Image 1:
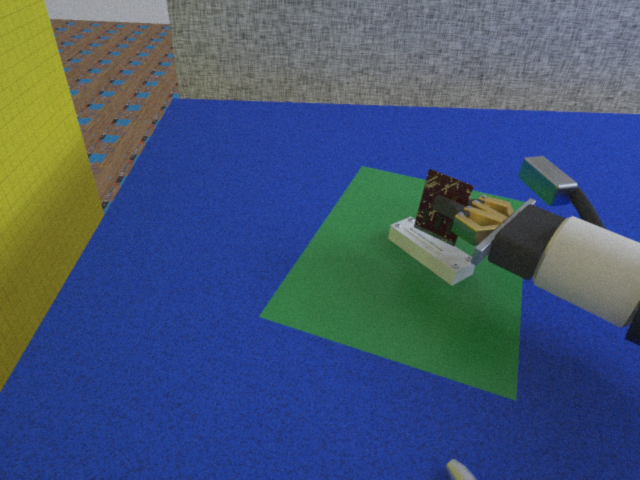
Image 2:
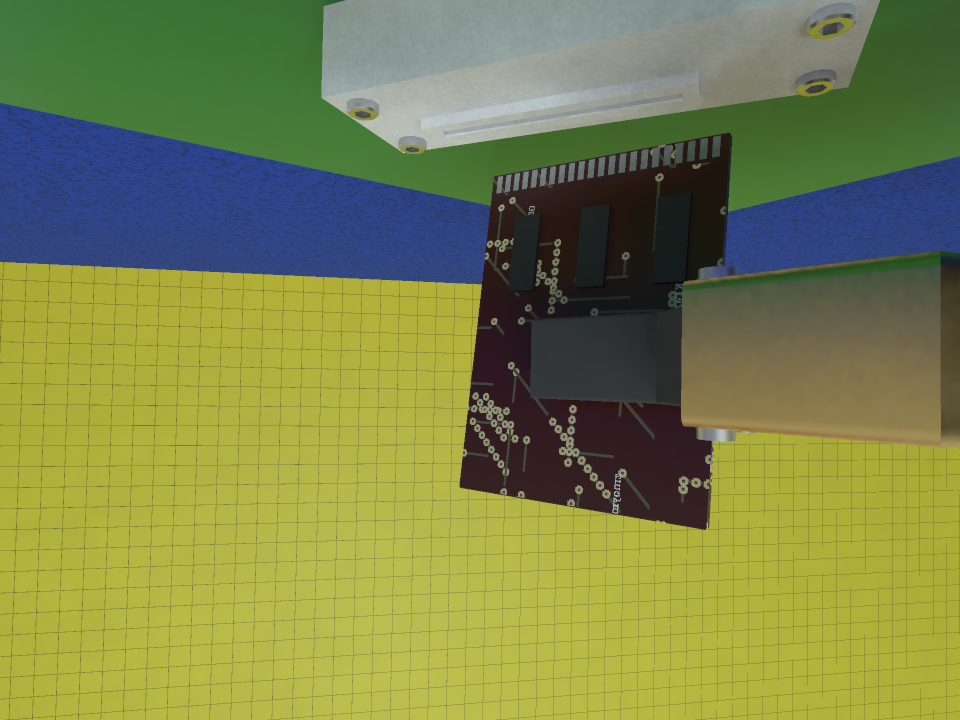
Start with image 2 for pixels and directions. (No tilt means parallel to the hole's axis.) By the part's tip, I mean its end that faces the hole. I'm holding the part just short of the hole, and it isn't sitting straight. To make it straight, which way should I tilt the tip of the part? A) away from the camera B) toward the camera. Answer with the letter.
B

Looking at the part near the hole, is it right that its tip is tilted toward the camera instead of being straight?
No

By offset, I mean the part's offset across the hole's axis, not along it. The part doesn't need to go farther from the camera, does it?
Yes, it does.

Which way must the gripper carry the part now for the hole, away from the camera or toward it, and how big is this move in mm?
Away from the camera, 2 mm.

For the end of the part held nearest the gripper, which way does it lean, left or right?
left

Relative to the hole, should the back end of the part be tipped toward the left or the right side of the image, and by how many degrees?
Toward the right side, 4 degrees

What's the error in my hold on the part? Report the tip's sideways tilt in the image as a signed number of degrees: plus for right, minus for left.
4°

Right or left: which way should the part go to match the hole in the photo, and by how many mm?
Left, 9 mm

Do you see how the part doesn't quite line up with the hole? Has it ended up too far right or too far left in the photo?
It's ended up too far right.

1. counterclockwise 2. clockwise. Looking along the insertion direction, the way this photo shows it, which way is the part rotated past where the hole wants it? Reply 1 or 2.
1

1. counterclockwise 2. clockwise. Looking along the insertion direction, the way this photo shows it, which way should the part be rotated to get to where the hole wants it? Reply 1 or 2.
2
